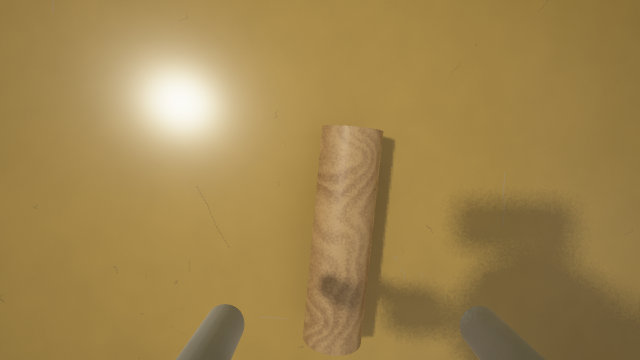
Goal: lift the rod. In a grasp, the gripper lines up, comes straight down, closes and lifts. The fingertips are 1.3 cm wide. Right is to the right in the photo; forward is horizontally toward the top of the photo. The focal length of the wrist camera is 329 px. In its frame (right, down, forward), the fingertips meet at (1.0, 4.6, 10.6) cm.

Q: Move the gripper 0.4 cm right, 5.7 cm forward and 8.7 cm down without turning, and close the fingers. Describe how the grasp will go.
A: It's held firmly, and lifts cleanly.

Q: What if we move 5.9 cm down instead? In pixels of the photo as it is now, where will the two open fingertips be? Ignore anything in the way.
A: (272, 263) and (409, 263)

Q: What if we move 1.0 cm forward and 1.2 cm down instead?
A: (252, 279) and (445, 280)

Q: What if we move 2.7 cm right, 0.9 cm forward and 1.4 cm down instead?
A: (327, 280) and (517, 281)
